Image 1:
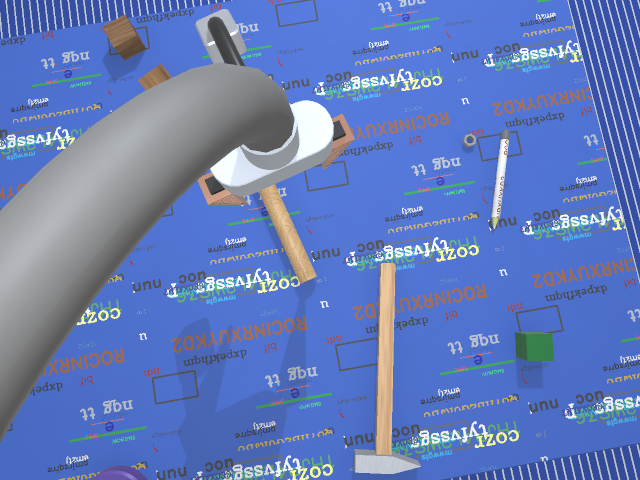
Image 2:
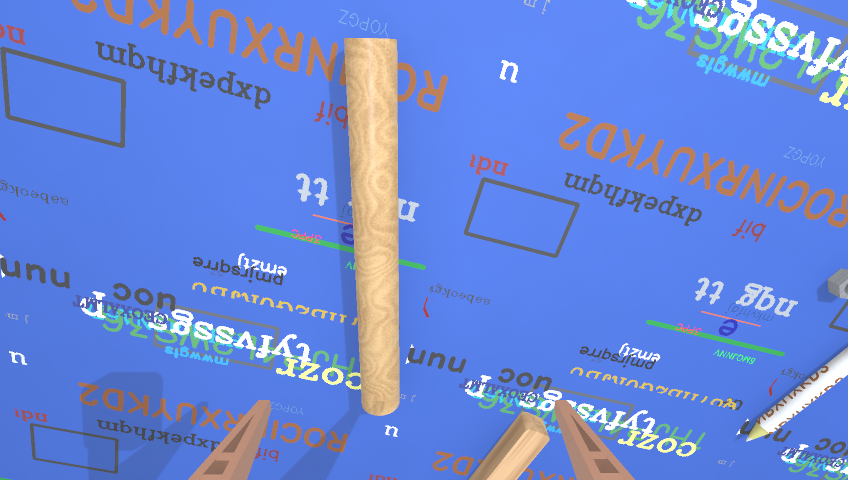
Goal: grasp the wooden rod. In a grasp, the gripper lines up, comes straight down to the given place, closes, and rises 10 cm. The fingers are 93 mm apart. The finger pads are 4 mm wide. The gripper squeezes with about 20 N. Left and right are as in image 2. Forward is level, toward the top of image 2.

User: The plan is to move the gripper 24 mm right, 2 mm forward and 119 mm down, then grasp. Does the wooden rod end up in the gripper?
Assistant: No.

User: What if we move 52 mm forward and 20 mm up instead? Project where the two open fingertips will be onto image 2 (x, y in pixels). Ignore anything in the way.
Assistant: [216, 294] and [602, 295]

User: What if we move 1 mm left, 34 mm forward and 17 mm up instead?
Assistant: [227, 350] and [583, 351]
